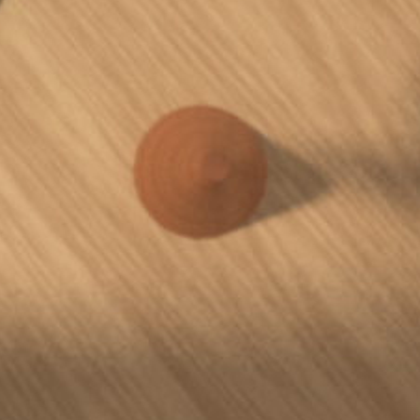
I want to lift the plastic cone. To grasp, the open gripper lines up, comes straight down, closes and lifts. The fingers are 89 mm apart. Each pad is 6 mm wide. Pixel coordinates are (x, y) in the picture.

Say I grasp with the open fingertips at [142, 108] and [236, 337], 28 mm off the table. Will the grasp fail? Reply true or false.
true
